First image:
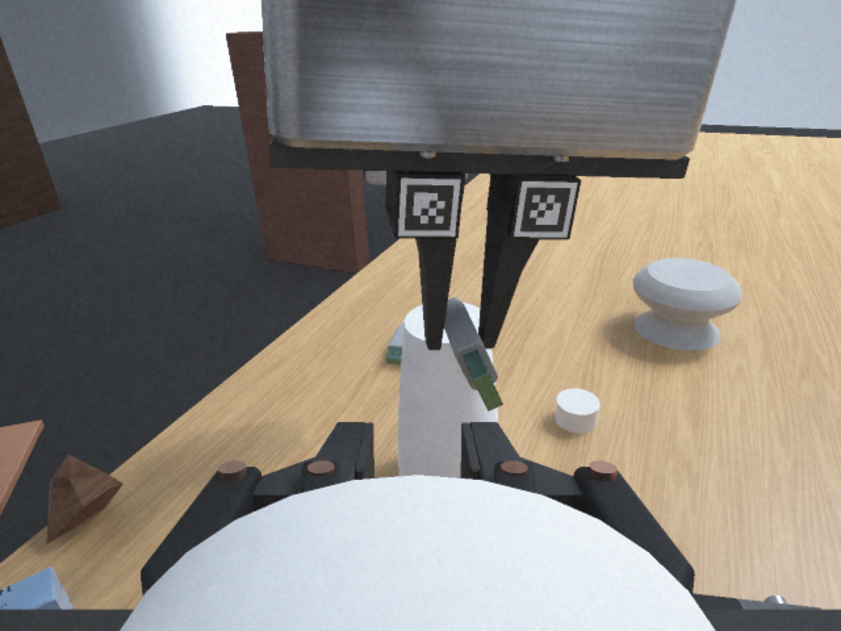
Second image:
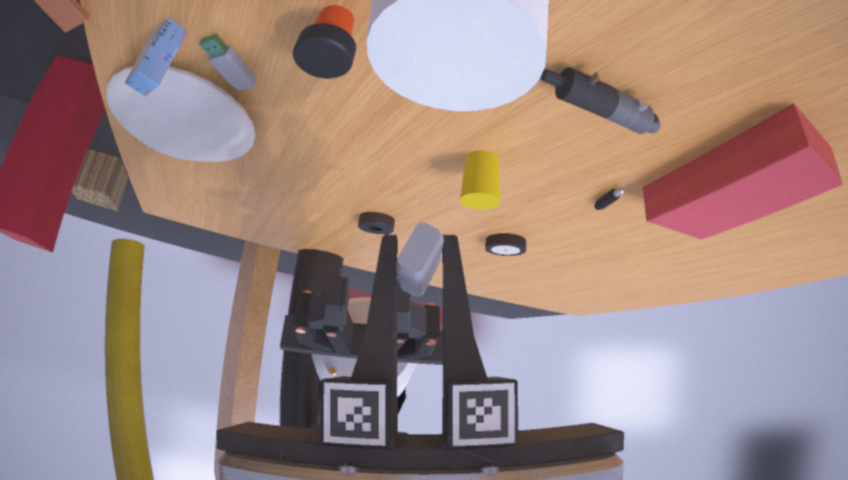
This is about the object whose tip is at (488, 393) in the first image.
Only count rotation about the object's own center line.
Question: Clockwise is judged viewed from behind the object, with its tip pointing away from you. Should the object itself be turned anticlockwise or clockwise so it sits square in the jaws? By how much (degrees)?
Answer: anticlockwise, 28 degrees
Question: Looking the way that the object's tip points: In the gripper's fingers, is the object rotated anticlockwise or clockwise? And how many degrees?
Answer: clockwise, 28 degrees
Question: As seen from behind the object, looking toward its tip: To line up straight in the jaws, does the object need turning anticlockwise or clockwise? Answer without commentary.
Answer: anticlockwise
